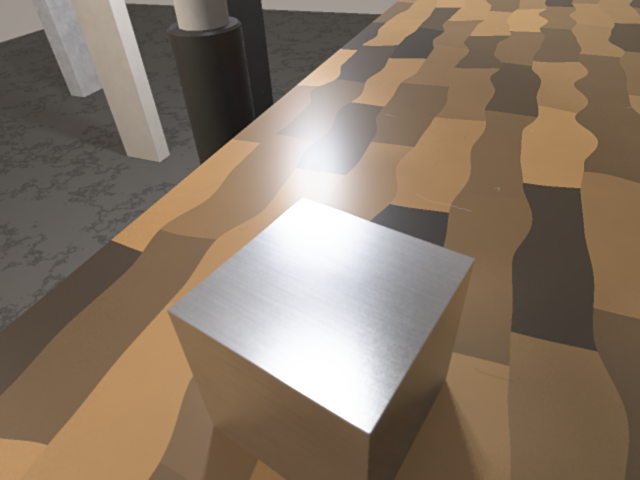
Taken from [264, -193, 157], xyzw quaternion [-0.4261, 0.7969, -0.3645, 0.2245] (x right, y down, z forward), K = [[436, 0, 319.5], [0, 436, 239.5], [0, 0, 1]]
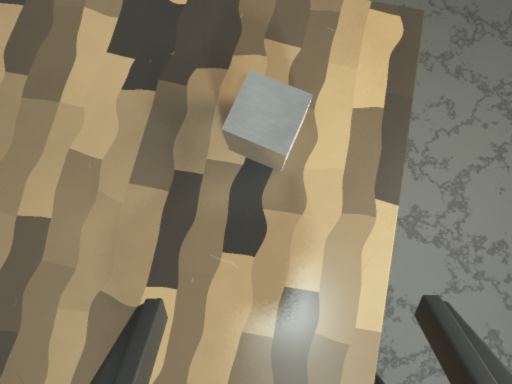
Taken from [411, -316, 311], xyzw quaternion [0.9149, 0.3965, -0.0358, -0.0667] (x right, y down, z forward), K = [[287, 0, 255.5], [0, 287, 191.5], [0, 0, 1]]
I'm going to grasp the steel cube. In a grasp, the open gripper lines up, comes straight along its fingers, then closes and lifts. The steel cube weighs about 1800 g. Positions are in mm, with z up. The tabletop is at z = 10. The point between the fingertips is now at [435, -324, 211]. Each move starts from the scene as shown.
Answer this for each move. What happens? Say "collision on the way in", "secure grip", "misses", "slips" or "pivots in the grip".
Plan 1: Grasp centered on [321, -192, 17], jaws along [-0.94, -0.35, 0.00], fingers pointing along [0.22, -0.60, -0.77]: misses
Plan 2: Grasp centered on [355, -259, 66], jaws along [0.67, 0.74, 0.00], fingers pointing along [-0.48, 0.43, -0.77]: slips
